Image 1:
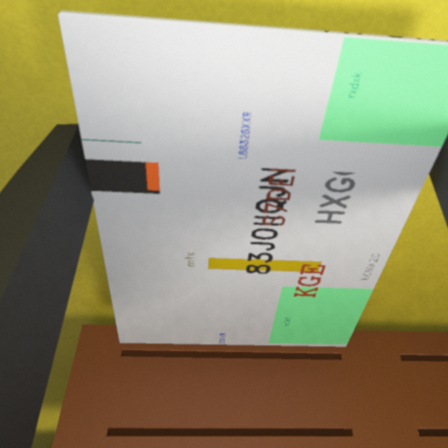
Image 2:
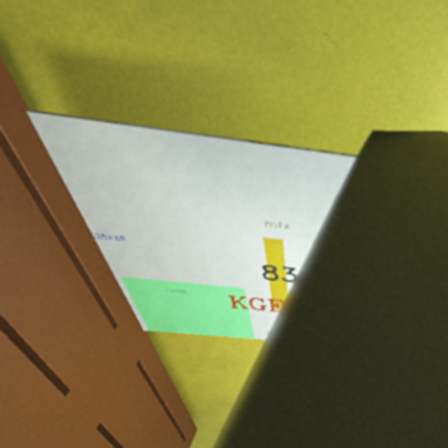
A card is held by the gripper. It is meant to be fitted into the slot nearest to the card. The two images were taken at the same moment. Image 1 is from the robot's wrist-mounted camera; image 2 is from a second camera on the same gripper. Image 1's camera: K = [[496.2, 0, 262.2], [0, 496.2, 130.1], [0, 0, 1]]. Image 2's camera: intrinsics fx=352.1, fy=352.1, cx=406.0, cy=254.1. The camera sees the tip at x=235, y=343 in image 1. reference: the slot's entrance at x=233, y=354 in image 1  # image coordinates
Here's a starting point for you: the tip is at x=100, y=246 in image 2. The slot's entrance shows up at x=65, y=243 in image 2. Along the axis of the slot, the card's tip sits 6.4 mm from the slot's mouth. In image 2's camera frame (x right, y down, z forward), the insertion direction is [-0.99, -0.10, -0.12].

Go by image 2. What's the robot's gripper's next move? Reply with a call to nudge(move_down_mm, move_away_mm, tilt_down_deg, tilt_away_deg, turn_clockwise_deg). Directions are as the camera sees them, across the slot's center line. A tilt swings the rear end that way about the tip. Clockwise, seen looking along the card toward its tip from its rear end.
nudge(0.0, 0.2, 0, 0, 0)
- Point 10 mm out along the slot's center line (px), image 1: x=236, y=335
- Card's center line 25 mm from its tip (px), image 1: x=243, y=287
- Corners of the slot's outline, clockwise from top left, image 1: x=125, y=349, x=337, y=353, x=338, y=359, x=124, y=355
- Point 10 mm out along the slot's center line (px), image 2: x=120, y=248
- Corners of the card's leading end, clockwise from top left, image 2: x=30, y=120, x=34, y=118, x=143, y=323, x=141, y=326
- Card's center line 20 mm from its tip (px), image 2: x=205, y=257
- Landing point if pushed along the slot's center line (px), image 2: x=64, y=243
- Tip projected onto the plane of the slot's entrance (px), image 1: x=233, y=355
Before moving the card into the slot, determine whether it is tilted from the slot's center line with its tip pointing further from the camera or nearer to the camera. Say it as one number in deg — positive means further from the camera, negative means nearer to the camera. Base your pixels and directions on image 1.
0.3
